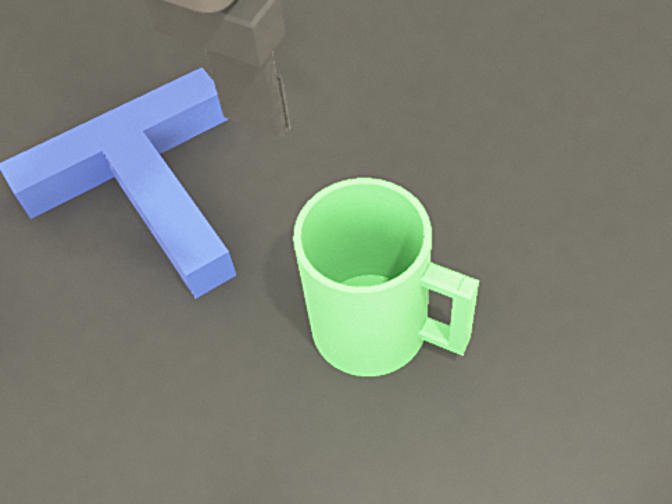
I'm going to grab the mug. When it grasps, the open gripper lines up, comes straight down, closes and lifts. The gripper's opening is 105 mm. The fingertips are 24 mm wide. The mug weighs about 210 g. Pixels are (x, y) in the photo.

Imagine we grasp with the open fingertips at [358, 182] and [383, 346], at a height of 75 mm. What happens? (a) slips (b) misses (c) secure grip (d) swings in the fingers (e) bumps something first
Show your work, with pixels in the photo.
Way in: clear.
The fingers overlap it by 26 mm from their tips.
Width at the pads: 70 mm
Once gripped, the pads press on it head-on.
Weight: about 210 g
Center of mass: [377, 291], 5 mm horizontally from the middle of where it's gripped
The pads can hold that.
Answer: c
